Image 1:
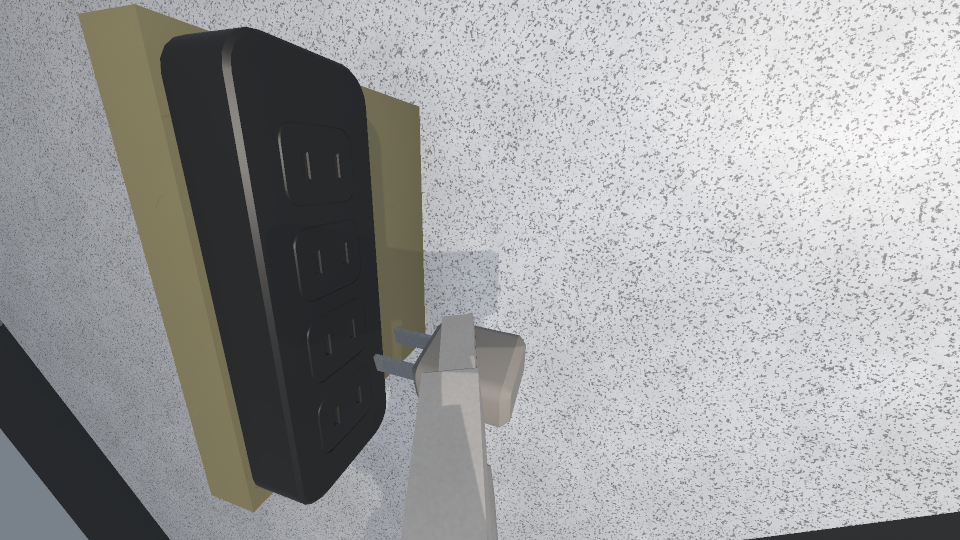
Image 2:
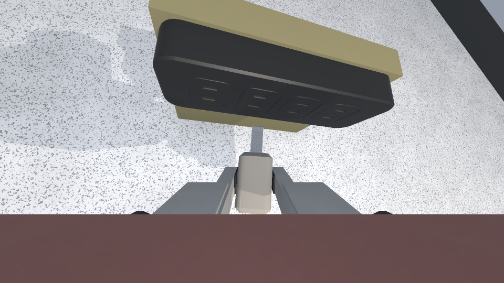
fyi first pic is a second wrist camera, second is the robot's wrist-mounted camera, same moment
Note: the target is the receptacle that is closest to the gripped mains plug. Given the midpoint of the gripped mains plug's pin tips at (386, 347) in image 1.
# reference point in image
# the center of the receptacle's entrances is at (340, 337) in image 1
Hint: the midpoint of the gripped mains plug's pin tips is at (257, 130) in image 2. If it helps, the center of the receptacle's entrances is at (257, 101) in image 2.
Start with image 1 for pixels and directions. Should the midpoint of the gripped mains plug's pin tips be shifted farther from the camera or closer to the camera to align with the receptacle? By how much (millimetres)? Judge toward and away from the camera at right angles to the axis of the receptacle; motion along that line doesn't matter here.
farther, 0.7 mm

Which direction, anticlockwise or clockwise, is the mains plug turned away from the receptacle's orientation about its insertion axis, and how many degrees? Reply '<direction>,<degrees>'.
anticlockwise,17

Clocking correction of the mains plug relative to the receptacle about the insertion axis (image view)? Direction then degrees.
CW 17 deg

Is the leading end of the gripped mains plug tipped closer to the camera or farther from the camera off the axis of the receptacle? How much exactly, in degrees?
closer, 1°

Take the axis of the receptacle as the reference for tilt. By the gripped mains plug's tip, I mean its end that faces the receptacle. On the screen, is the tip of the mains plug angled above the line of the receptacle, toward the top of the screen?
Yes

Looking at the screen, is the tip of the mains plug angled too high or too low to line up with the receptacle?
Too high
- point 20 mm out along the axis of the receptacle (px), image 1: (389, 347)
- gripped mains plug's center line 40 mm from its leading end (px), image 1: (500, 376)
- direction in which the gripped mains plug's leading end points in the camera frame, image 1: [-0.95, -0.16, 0.27]
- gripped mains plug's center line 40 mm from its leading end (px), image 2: (253, 200)
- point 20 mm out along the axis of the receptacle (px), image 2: (256, 132)
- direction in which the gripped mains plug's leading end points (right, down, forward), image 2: [0.07, -0.96, 0.27]
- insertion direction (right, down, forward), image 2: [0.02, -0.97, 0.25]
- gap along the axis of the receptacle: 19.0 mm
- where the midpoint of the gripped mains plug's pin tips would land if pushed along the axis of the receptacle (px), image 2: (257, 101)
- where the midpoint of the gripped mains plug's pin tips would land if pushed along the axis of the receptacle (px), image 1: (339, 338)

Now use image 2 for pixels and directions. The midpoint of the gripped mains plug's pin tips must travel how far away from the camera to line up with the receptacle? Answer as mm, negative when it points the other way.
0.7

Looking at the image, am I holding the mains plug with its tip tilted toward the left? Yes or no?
No
